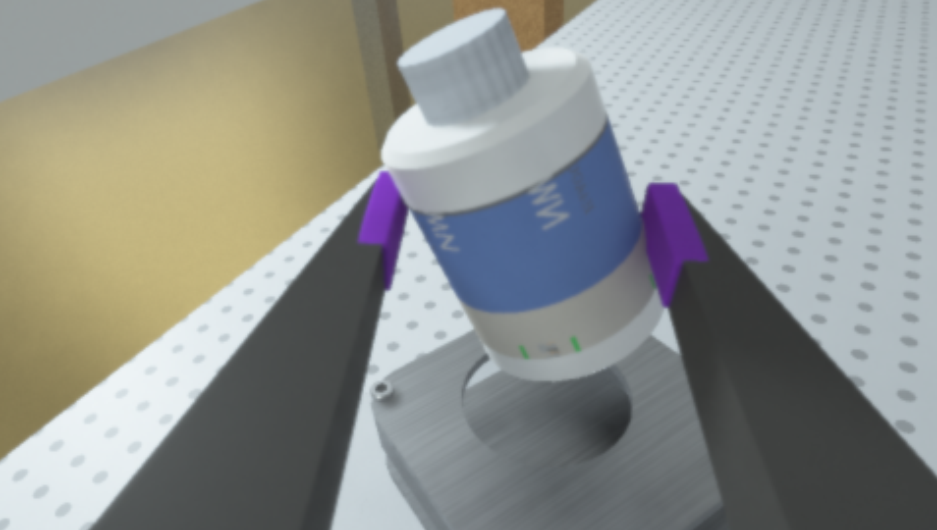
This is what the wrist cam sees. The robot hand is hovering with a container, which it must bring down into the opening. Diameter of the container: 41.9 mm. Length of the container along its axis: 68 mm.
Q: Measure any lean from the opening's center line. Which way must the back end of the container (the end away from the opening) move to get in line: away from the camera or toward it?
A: Toward it
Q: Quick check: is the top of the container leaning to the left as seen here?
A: Yes.
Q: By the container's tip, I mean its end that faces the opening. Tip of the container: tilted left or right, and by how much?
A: Right by 19.2°
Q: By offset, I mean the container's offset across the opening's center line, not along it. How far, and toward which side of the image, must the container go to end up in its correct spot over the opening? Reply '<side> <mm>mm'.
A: left 6.4mm
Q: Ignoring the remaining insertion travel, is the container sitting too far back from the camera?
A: No.
